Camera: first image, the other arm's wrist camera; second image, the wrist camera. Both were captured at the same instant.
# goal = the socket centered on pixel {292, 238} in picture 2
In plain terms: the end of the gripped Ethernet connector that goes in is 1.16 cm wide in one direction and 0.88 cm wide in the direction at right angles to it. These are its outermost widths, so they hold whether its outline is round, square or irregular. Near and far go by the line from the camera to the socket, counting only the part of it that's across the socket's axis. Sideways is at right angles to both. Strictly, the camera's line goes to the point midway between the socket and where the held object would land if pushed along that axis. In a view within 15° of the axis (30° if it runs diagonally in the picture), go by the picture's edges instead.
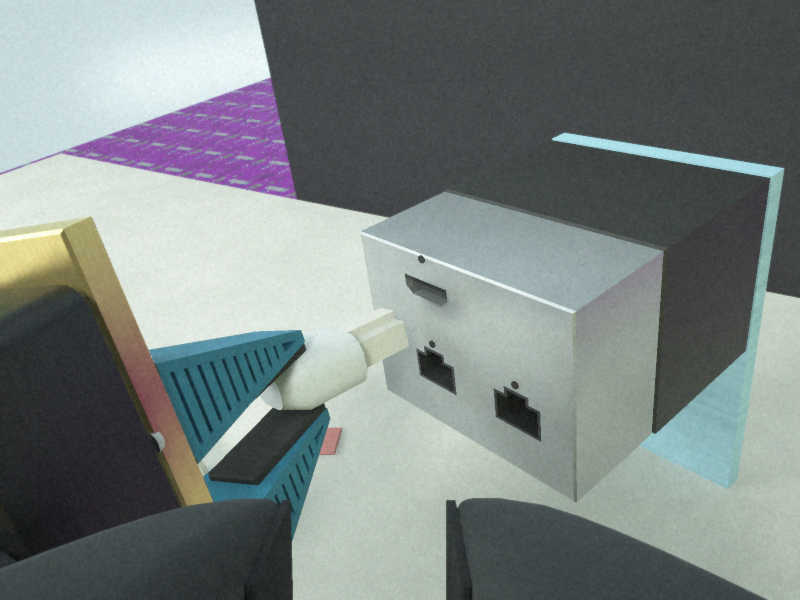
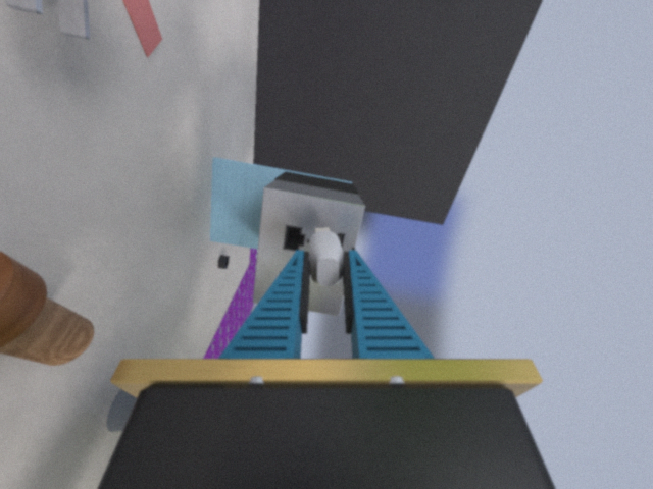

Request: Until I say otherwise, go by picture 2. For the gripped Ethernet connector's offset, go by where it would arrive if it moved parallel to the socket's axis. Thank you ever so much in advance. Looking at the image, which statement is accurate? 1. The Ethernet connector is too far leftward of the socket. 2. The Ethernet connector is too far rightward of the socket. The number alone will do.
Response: 2
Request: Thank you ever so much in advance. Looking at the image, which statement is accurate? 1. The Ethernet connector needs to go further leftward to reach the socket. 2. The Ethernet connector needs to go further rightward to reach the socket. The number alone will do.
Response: 1
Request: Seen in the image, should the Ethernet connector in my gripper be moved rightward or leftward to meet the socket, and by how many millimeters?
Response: Leftward, 15 mm
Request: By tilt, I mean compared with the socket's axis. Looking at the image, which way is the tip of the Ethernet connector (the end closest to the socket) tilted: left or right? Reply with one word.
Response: left
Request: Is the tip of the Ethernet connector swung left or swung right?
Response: It's swung left.
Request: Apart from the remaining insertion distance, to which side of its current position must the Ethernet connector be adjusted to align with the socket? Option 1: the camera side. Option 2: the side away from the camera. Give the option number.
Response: 2
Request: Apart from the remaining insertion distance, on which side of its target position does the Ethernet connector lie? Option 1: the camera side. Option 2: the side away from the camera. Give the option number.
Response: 1
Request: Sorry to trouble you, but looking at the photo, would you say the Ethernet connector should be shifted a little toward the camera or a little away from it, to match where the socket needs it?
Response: away
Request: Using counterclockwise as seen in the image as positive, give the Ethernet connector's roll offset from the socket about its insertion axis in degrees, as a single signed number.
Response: 10
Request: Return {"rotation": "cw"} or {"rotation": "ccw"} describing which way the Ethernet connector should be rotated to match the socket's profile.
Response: {"rotation": "cw"}
